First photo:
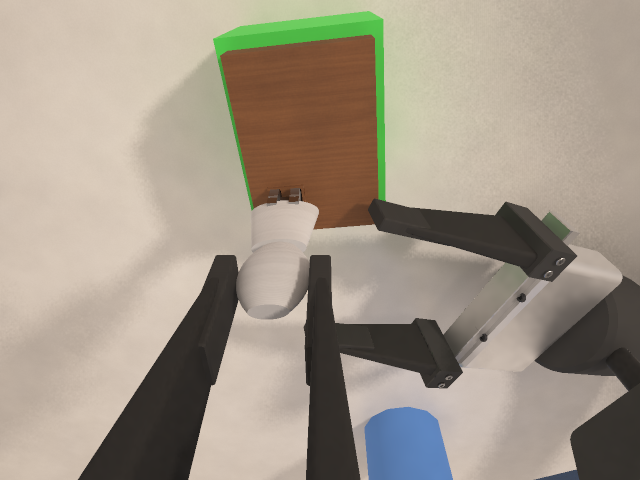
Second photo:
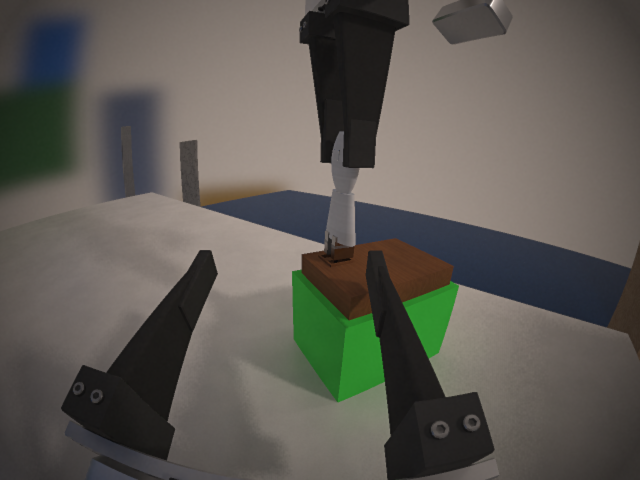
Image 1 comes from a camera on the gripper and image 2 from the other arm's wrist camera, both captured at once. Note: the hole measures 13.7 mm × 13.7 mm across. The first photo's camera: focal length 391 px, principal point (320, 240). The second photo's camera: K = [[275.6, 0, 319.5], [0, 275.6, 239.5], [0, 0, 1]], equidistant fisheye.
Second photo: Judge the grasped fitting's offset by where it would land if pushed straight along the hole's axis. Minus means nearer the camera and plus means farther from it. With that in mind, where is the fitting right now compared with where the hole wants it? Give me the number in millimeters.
+1.1 mm
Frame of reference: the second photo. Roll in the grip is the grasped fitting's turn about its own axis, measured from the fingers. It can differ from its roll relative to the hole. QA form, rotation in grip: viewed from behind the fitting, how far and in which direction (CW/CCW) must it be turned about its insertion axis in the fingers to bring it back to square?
3° CW
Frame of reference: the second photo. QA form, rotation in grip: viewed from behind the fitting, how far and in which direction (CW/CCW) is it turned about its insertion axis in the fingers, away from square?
3° CCW
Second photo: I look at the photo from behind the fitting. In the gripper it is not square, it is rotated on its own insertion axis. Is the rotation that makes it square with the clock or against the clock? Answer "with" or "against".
with
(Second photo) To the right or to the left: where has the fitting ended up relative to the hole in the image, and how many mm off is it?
To the right, 1.4 mm
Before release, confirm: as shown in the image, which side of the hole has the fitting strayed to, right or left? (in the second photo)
Right
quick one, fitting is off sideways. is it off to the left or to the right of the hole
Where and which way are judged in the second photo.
to the right
